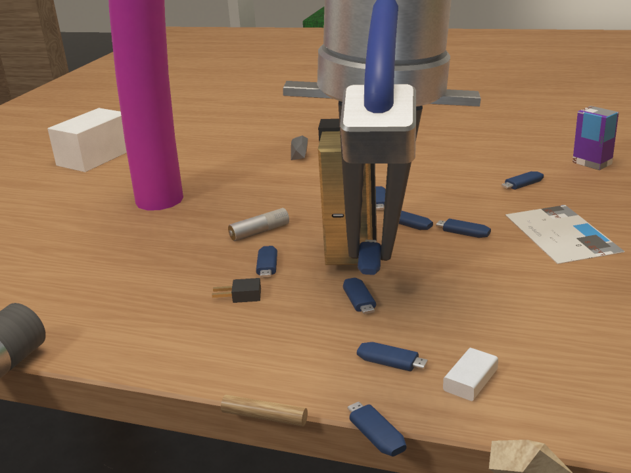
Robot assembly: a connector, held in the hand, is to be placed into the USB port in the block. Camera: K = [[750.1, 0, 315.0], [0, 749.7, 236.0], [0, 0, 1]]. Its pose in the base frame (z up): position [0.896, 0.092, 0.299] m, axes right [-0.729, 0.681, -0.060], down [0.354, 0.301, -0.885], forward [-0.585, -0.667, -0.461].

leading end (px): (370, 241)
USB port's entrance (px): (337, 215)
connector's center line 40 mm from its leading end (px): (368, 269)
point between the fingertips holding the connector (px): (369, 255)
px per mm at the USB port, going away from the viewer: 1.3
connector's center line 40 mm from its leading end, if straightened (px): (368, 269)
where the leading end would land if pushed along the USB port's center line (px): (370, 239)
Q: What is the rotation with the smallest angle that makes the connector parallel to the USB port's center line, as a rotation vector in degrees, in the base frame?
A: [0, 0, 0]
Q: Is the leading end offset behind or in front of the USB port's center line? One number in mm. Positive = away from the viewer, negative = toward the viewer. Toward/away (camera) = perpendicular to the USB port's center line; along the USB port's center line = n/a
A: +15.9
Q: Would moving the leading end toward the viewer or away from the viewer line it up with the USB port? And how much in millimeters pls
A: toward, 15.9 mm
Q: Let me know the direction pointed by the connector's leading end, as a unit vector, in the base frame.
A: [-0.75, -0.66, 0.00]
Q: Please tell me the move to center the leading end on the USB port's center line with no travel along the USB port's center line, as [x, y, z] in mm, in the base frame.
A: [14.9, -16.9, 19.1]
